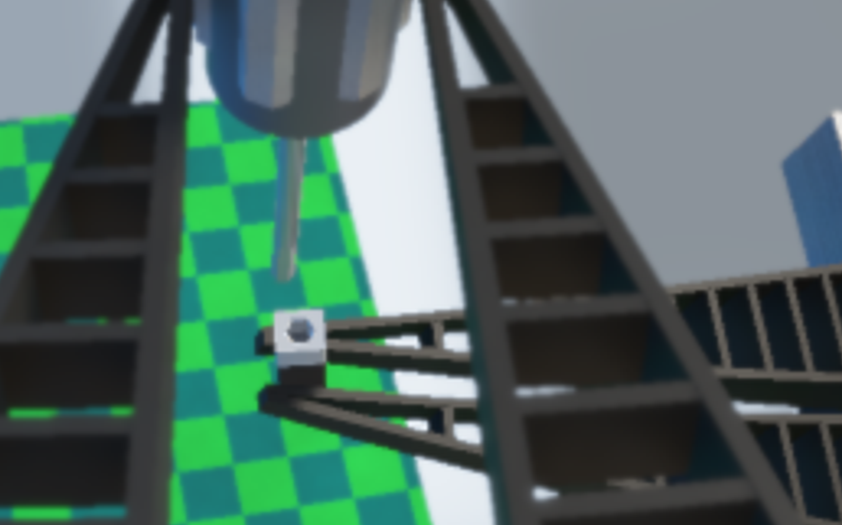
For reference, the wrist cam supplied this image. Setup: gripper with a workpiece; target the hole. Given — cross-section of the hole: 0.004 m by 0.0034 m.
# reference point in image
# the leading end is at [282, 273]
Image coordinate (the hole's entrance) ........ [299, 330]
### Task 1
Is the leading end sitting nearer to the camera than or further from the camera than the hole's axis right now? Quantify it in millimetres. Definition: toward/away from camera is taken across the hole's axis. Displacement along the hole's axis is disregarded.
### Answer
Nearer, 0.5 mm
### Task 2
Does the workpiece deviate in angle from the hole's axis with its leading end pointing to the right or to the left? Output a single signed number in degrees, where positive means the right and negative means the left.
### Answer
-4
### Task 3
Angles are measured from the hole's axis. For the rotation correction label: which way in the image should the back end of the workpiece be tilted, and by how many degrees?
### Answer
Left, 4°
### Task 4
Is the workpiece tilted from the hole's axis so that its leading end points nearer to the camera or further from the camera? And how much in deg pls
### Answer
Further, 3°
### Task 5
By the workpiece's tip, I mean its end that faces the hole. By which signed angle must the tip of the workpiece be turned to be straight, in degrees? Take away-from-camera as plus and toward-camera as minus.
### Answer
-3°
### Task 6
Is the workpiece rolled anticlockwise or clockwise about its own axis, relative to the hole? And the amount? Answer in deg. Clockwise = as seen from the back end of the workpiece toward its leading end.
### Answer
Can't tell exactly from this view: somewhere between 35° clockwise and 4° anticlockwise. I'd look again from closer, or from another side.
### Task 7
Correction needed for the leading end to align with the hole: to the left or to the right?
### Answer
Right
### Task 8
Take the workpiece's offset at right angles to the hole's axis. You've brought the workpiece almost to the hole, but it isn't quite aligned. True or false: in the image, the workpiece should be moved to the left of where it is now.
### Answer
False
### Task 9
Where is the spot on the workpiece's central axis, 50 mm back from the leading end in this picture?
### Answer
[297, 67]
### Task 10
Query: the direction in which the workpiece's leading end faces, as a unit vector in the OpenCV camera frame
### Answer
[-0.04, 0.60, 0.80]
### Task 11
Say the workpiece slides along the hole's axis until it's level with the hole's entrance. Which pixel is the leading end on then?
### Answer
[286, 334]
